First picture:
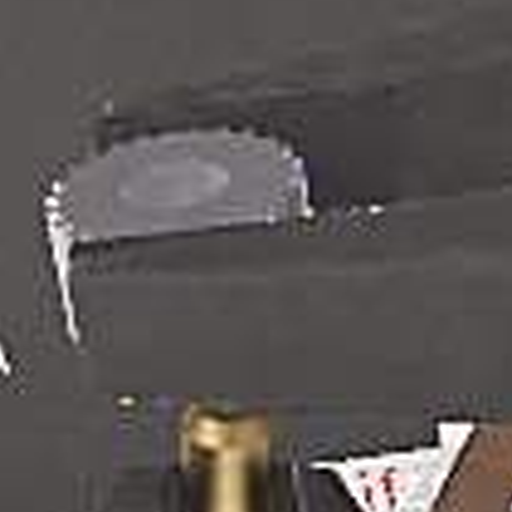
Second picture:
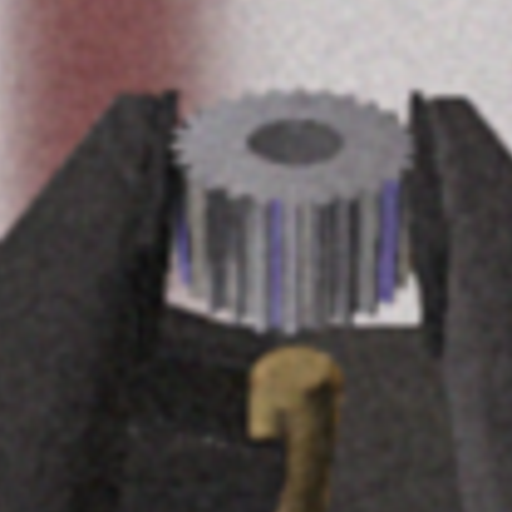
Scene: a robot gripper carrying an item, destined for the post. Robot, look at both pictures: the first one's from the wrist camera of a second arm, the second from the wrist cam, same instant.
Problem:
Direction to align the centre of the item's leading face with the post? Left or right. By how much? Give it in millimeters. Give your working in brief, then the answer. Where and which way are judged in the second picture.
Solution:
Leading end at [295, 263], post at [299, 367]
Gap along the axis ≈ 13.0 mm
Pushed straight on, it lands at [287, 345]
Its miss has a component of 14.2 px left
Scale that way ≈ 8.41 px/mm
Offset = 14.2 / 8.41 = 1.7 mm
Answer: 1.7 mm right
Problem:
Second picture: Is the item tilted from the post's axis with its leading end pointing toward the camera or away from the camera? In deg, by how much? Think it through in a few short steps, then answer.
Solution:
Leading end at [295, 263]
10 mm back along its center line: [295, 188]
If it were straight, that would be at [301, 194]
The difference has a component of 6.6 px away from the camera
At about 5.48 px/mm, that's 6.6 / 5.48 = 1.2 mm
Its back end leans asin(1.2 / 10) = 7° that way, so its leading end points toward the camera
Answer: 7° toward
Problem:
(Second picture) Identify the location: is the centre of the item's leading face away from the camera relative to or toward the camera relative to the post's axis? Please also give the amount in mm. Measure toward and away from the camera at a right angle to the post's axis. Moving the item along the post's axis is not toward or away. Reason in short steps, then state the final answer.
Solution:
The second picture: leading end at [295, 263], post at [299, 367]
The first picture: leading end at [195, 313], post at [228, 408]
Let g be the gap along the axis, d the offset away from the second picture's camera, and s the offset to the right in the second picture
s ≈ -1.7 mm
In the second picture it looks 11.8 mm out along the axis: 0.72 g + 0.69 d = 11.8
In the first picture it looks -3.7 mm across the axis (right is positive): -1.0 d + 0.07 s = -3.7
Solving: g = 13.0 mm, d = 3.6 mm
Answer: 3.6 mm away
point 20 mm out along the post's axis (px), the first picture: [228, 249]
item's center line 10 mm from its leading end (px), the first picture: [182, 233]
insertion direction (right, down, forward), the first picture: [0.00, 0.89, 0.45]
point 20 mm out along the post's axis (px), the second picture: [312, 236]
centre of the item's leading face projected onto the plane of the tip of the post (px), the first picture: [196, 415]
